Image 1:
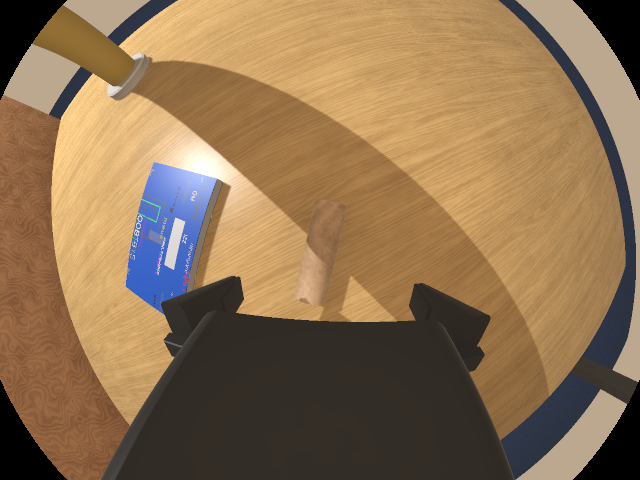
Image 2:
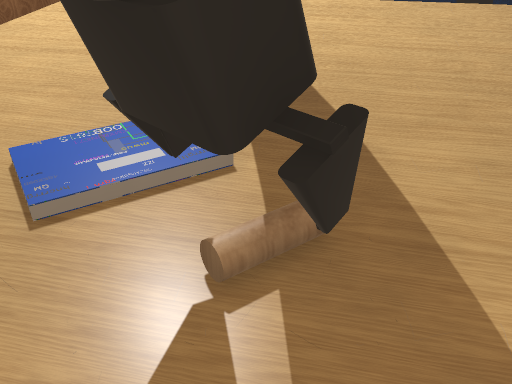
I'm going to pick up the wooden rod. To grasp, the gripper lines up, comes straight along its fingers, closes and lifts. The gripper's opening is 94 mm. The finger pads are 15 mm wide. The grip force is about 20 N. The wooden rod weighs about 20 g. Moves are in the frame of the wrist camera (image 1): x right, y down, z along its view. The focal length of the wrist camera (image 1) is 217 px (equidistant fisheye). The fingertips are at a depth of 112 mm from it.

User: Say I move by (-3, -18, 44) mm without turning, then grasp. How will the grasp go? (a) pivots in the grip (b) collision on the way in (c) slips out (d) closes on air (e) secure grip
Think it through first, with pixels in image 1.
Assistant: Open fingertips: (257, 251) and (384, 255)
Their height above the table: 15 mm
Way in: clear.
The fingers overlap it by 12 mm from their tips.
Width at the pads: 24 mm
Once gripped, the pads press on it about 20° from head-on.
Weight: about 20 g
Center of mass: (320, 252)
The pads can hold that.
Answer: e

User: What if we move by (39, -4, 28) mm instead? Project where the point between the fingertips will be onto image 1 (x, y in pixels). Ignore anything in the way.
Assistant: (383, 276)

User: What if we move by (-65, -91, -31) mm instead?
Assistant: (194, 111)
